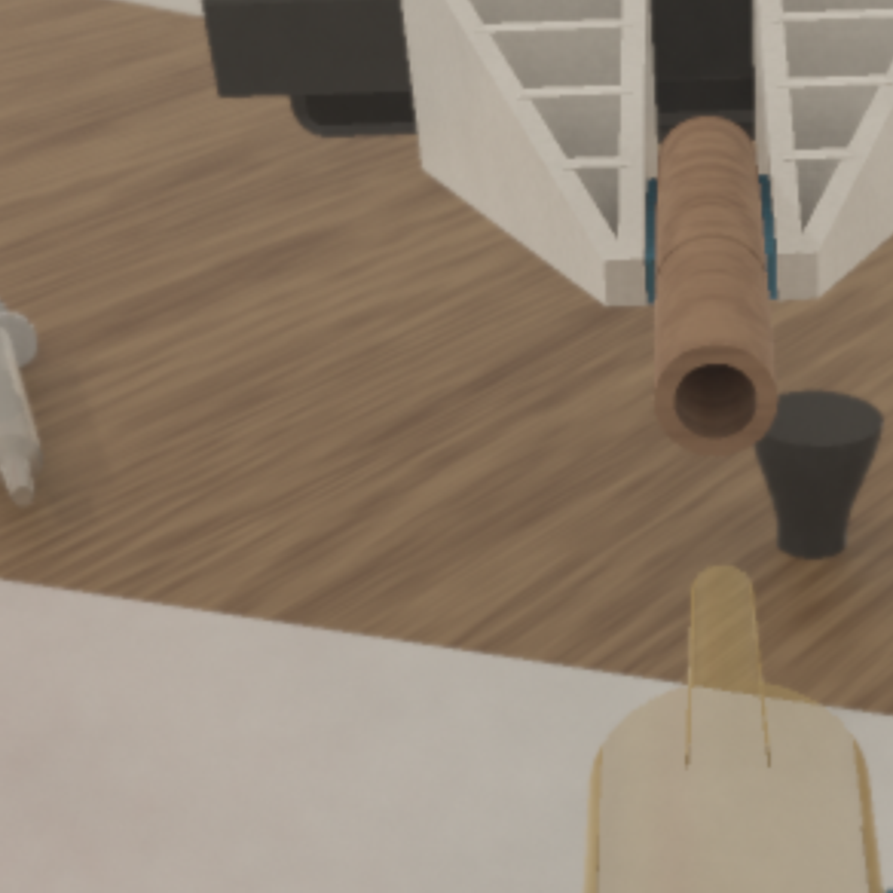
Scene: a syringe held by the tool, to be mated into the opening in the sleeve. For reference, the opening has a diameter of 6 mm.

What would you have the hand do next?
It's lined up and straight, so slide it straight in.

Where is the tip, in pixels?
(722,591)

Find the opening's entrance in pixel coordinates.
(715,401)

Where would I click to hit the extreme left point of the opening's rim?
(673,402)

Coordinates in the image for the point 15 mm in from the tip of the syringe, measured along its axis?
(727,735)

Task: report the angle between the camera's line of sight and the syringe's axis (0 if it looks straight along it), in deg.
33

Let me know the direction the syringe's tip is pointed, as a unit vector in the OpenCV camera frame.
[-0.02, -0.62, 0.79]

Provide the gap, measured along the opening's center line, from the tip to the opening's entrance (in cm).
2.5

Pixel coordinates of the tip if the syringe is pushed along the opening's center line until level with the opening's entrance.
(715,401)
